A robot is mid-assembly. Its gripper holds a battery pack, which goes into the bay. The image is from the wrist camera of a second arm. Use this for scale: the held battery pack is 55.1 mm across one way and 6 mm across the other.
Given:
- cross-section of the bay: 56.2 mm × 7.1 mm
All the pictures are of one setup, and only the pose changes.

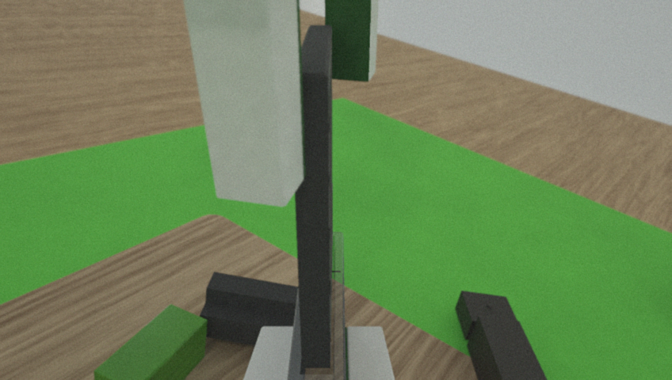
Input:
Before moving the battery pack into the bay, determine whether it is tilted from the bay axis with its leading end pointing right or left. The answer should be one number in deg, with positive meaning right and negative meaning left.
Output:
0
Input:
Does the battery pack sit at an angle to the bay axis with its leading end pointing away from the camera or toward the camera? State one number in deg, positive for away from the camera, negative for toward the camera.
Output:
0
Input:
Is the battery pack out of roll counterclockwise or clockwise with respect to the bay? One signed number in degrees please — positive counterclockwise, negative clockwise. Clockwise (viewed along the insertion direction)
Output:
0
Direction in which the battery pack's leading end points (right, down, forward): [0.00, 0.90, 0.43]

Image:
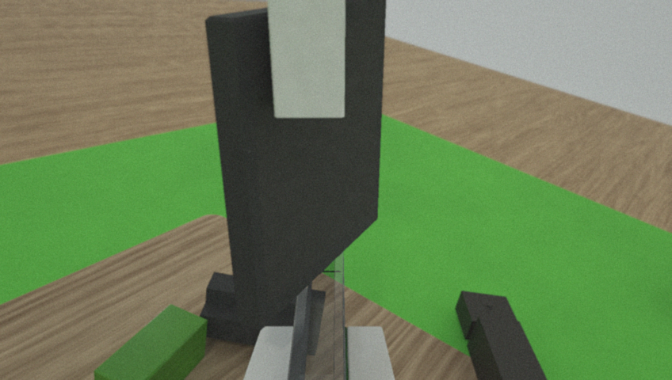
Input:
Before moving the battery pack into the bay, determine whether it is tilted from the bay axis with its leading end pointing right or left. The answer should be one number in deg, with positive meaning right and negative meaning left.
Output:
0
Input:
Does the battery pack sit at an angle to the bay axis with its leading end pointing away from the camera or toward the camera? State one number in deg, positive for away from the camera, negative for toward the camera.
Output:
0
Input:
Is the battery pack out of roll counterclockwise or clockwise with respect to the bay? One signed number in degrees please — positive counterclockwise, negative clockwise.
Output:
-30
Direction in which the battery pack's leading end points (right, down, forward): [0.00, 0.90, 0.43]

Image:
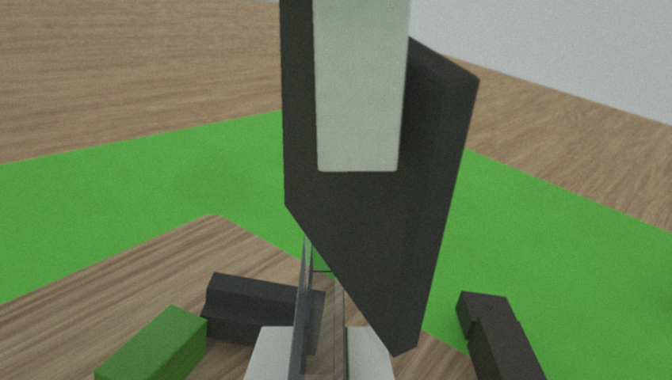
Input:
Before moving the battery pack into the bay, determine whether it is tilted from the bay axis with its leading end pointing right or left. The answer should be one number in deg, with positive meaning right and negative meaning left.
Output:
-2
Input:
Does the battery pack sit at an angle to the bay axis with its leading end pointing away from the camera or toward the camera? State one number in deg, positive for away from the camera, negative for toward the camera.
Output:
12
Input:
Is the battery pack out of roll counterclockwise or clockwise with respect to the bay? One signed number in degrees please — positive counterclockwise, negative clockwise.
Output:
29
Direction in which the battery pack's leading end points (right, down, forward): [-0.05, 0.79, 0.61]

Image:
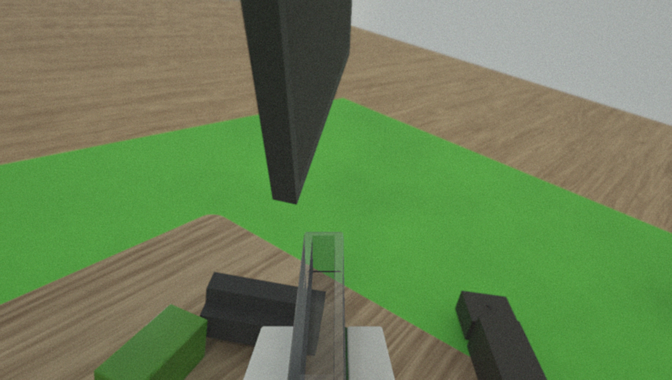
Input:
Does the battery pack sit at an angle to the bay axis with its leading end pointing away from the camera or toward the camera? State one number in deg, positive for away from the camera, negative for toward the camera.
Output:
30
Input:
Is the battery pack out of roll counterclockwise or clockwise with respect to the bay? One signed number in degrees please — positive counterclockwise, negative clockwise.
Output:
-14
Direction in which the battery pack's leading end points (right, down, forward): [-0.02, 0.57, 0.82]

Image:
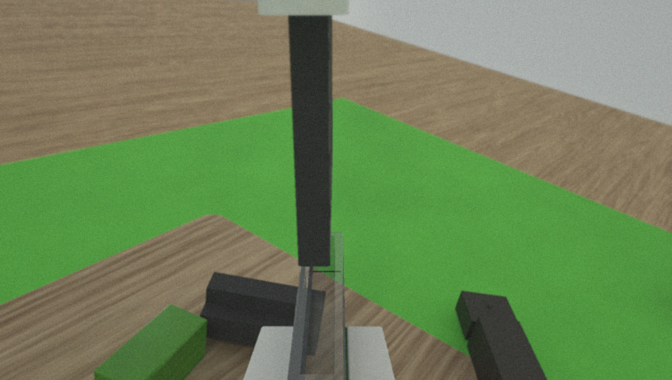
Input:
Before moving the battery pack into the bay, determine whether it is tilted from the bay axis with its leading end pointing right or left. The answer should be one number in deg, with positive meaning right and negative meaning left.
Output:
0
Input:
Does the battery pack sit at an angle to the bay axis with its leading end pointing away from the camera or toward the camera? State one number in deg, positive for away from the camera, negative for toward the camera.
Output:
0
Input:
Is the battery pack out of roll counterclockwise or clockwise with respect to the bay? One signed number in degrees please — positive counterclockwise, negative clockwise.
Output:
0
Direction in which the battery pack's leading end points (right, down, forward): [0.00, 0.90, 0.43]

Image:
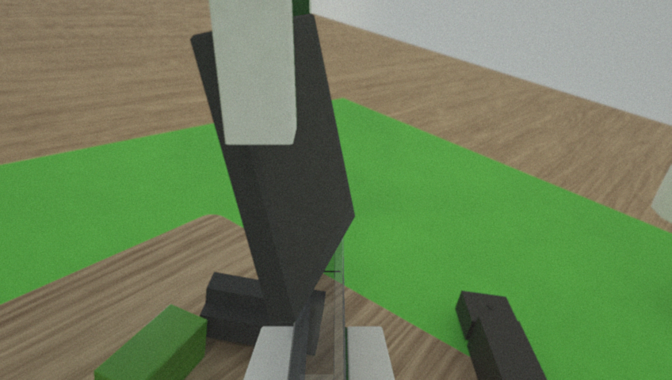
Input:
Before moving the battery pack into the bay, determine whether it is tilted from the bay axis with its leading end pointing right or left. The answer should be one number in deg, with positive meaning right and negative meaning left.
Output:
11
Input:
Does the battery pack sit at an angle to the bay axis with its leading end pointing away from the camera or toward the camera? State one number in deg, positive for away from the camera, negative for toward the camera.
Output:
-7
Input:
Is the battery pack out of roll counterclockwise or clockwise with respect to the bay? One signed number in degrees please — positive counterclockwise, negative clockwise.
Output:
-15
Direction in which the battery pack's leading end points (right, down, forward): [0.20, 0.93, 0.32]

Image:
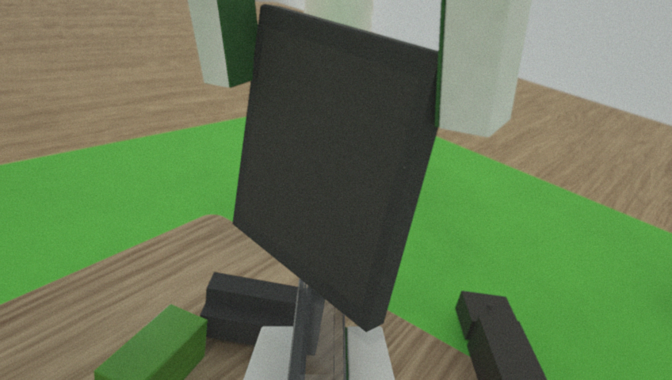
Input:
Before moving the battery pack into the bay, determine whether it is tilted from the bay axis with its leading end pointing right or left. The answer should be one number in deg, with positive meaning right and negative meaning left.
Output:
-11
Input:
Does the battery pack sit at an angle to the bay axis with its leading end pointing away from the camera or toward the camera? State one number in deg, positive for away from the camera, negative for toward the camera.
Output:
-3
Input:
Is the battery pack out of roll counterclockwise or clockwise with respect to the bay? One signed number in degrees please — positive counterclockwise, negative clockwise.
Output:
43
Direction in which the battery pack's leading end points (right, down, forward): [-0.19, 0.91, 0.37]

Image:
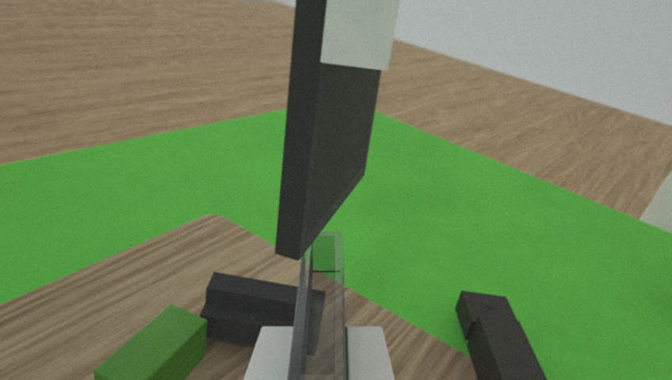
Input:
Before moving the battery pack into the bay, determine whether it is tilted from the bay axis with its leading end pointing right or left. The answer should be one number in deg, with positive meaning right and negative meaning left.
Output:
-7
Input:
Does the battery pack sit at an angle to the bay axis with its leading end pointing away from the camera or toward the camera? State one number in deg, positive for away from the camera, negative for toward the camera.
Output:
0
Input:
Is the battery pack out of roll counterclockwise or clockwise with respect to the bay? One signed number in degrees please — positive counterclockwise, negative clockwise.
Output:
-18
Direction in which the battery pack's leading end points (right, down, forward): [-0.12, 0.90, 0.43]
